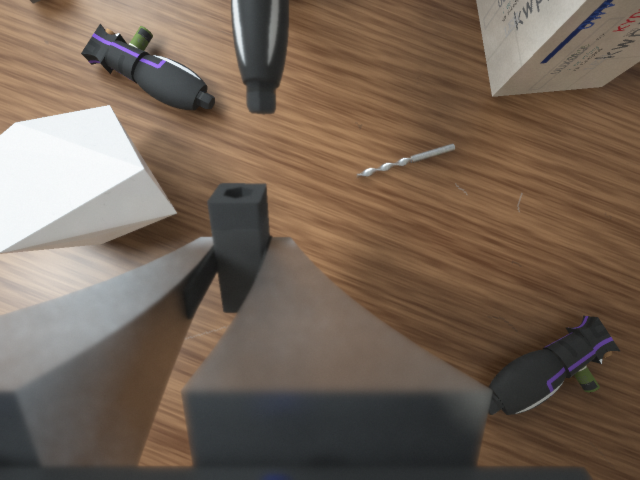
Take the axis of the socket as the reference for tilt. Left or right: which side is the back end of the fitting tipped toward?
Right

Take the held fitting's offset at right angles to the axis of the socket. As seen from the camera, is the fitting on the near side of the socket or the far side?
near

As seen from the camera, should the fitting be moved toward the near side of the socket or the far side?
far

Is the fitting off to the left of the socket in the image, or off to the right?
It's off to the right.

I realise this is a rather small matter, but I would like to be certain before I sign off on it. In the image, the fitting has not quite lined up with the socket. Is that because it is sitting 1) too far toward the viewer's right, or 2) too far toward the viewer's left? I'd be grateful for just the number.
1

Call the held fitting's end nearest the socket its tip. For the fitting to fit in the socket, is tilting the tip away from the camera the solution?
Yes
